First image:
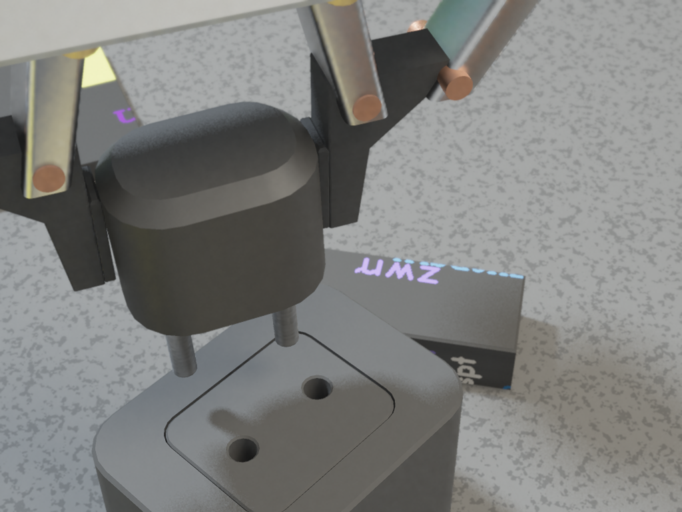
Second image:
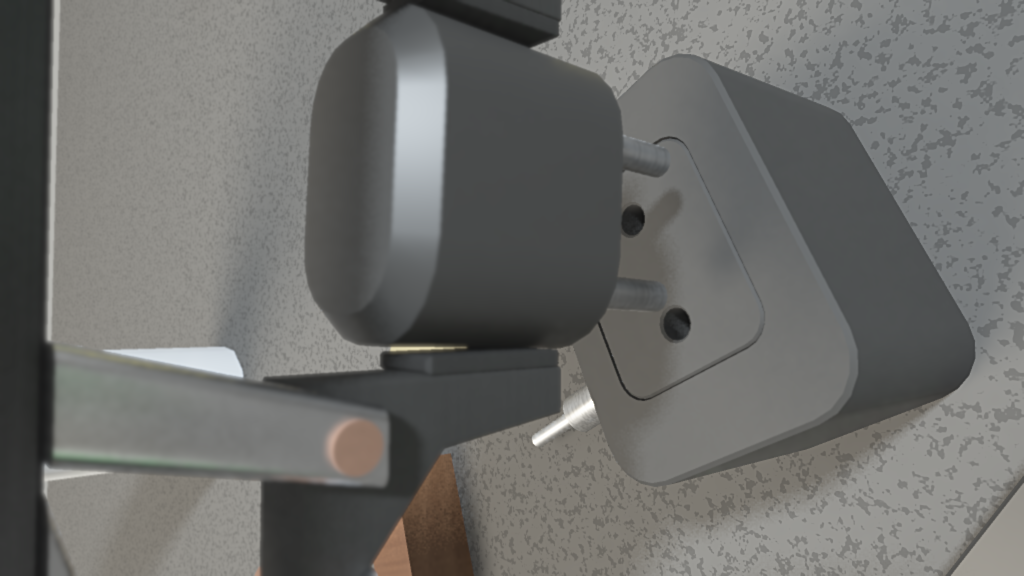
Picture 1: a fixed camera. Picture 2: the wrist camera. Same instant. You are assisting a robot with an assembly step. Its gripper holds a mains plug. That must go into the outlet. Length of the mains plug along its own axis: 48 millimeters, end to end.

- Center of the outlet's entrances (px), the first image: x=280, y=417
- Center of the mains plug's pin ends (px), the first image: x=236, y=354
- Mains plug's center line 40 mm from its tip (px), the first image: x=210, y=189
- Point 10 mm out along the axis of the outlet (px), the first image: x=278, y=382
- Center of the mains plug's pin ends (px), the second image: x=658, y=229
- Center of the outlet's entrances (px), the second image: x=652, y=270
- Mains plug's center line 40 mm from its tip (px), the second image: x=418, y=186
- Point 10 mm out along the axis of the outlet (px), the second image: x=610, y=267
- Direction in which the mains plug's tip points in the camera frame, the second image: [0.76, 0.06, 0.64]
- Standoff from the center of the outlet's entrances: 9.8 mm
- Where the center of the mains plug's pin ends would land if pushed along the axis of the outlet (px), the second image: x=699, y=234
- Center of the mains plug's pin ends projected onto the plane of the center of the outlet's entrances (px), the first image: x=240, y=389
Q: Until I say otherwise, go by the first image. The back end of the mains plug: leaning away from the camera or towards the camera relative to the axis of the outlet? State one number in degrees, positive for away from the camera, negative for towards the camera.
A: -0.8
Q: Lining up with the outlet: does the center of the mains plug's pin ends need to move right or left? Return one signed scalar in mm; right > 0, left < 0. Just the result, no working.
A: 7.0
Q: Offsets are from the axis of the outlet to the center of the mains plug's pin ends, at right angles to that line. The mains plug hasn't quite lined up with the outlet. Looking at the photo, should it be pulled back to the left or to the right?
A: It should be pulled back to the right.
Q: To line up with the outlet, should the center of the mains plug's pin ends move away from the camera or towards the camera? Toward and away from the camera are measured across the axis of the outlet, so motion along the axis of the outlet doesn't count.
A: Towards
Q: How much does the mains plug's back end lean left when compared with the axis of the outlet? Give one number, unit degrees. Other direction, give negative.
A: 2.2
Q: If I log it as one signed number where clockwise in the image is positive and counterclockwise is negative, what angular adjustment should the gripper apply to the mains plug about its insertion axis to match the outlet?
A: -27.3°
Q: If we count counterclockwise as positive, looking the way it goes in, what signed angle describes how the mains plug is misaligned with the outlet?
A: -27.3°
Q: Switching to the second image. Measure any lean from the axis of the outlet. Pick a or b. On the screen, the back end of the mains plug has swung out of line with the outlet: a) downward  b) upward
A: b
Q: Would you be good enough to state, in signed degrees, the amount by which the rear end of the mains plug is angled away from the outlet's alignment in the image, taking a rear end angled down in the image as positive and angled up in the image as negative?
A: -2.3°
